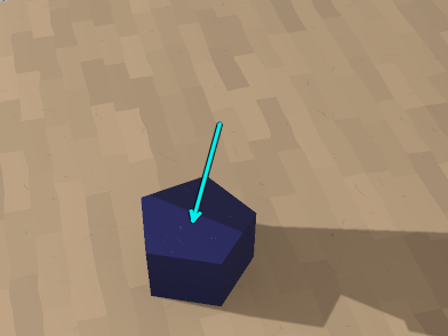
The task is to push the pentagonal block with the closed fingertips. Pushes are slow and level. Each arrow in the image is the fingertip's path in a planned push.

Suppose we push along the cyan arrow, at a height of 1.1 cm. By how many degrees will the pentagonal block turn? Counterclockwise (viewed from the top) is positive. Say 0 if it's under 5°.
0
